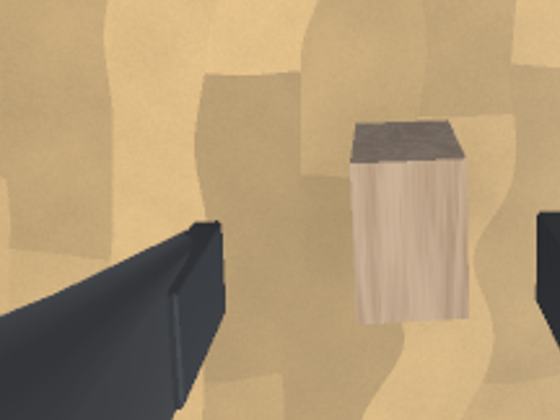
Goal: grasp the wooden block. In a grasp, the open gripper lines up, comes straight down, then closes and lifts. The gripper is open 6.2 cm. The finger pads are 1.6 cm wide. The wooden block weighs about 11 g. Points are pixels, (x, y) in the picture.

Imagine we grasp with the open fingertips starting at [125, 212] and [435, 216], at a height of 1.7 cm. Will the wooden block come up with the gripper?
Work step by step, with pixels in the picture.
Way in: a finger hits the wooden block at [467, 194].
Answer: No
